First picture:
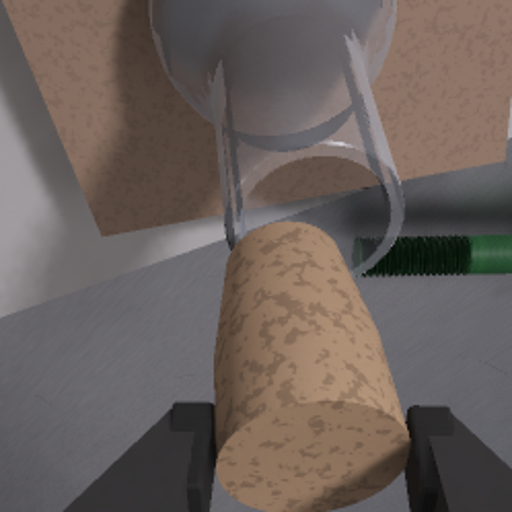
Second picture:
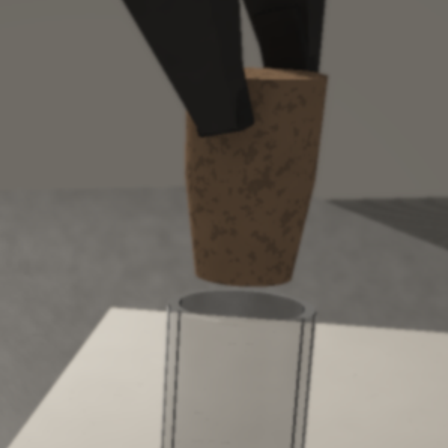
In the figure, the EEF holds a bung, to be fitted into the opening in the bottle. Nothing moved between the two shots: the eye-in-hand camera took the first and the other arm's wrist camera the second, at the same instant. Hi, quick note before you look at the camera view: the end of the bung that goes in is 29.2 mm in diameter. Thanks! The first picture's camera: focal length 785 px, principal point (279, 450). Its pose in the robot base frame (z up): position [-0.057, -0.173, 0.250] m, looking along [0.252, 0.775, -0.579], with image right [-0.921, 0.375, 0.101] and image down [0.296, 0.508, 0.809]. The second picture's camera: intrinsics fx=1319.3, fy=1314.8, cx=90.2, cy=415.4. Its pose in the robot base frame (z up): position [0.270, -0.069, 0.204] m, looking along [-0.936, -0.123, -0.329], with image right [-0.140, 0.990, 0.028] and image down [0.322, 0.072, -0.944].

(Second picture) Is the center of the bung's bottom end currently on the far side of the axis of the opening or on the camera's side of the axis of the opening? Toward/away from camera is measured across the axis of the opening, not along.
Camera's side
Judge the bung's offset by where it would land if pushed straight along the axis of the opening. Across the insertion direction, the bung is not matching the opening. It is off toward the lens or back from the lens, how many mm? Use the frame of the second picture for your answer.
Toward the lens, 7.7 mm.
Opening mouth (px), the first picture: (315, 223)
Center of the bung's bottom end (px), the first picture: (283, 268)
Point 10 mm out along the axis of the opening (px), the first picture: (321, 257)
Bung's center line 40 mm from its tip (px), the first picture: (309, 435)
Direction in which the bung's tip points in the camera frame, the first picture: [-0.10, -0.81, 0.58]
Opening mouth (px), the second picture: (241, 305)
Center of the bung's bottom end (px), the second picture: (243, 275)
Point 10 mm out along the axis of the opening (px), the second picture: (244, 264)
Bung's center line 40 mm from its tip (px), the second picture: (255, 98)
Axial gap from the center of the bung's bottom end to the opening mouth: 9.0 mm
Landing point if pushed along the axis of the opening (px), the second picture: (240, 313)
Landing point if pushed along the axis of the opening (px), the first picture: (279, 238)
